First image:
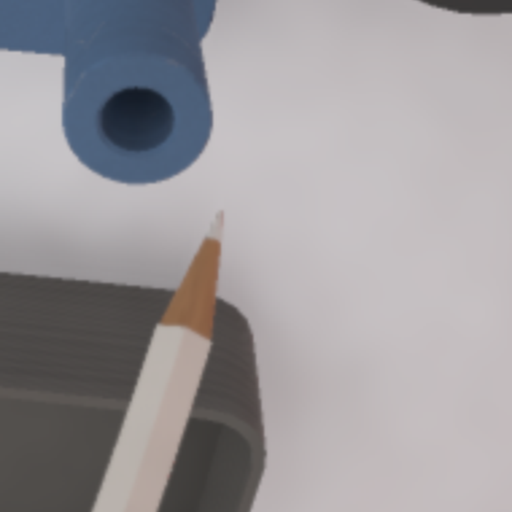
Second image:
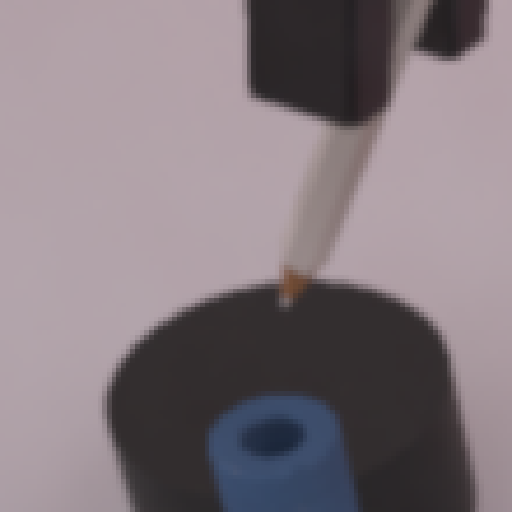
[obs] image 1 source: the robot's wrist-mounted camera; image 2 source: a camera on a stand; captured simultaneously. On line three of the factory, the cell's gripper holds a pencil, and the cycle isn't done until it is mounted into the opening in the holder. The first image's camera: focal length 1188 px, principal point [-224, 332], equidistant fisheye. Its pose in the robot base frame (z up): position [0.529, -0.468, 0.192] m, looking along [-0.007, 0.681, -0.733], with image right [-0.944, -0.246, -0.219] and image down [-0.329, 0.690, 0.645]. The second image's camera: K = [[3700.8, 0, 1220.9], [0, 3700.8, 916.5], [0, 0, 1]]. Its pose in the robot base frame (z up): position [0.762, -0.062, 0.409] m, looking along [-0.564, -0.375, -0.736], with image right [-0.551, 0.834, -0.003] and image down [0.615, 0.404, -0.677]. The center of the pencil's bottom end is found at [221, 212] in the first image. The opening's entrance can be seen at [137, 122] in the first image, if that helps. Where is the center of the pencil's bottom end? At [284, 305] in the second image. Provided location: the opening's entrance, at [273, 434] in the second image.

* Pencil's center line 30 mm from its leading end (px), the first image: [141, 463]
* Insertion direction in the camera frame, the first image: [0.22, -0.64, 0.73]

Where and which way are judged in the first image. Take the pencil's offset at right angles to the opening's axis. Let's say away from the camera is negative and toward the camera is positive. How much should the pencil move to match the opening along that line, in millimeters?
+2.8 mm

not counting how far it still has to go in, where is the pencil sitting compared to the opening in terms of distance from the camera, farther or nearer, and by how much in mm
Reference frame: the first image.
farther, 2.8 mm
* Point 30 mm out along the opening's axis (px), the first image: [145, 272]

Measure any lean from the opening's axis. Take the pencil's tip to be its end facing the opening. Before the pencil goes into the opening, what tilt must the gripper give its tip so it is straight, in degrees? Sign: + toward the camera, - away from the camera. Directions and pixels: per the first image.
-26°

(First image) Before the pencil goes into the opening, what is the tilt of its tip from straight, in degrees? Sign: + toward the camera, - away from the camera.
+26°
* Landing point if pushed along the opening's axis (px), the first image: [210, 135]
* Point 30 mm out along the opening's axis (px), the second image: [231, 265]
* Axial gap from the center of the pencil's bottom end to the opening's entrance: 16.5 mm
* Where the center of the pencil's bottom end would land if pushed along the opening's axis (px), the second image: [305, 395]
